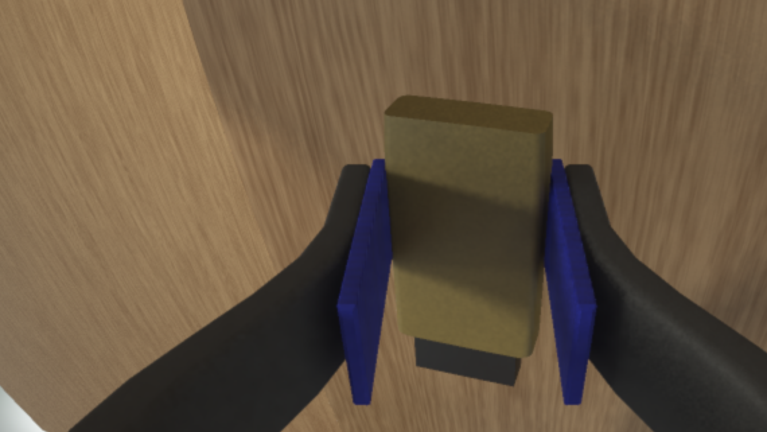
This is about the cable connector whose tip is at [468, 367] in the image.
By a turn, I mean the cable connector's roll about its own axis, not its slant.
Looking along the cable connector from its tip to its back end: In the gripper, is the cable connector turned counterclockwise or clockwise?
Counterclockwise

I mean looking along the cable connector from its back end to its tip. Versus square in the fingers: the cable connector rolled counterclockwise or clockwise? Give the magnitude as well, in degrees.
16° clockwise

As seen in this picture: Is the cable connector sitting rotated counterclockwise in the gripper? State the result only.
No

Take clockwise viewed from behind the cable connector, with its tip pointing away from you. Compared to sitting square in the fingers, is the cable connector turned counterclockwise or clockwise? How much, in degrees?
16° clockwise
